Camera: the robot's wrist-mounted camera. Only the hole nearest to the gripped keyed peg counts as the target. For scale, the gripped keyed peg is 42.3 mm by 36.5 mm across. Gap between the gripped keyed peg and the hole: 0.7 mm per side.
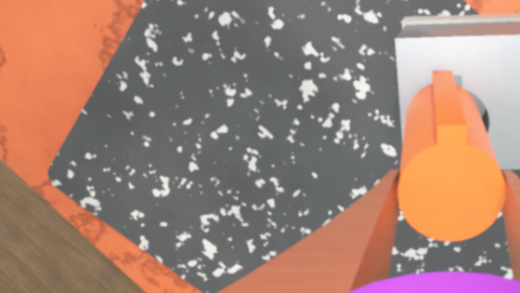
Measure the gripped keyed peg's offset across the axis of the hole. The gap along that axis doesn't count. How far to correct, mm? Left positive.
-5 mm

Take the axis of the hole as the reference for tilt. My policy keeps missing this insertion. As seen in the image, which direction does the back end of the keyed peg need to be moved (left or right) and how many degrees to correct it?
Left, 4 degrees

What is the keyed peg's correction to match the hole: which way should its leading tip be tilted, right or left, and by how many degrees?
Right, 4 degrees

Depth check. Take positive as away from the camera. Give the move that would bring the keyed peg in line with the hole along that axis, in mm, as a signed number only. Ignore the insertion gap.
+4

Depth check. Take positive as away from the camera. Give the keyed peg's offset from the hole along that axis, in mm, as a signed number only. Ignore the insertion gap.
-4

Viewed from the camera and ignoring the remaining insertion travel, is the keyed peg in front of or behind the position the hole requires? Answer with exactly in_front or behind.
in_front

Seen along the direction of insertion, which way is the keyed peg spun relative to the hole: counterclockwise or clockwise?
It's spun clockwise.

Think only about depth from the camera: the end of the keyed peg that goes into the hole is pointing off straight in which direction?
Away from the camera

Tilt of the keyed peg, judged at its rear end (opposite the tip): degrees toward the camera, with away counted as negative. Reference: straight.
2°

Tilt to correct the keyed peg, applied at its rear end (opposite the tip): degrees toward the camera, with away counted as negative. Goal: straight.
-2°
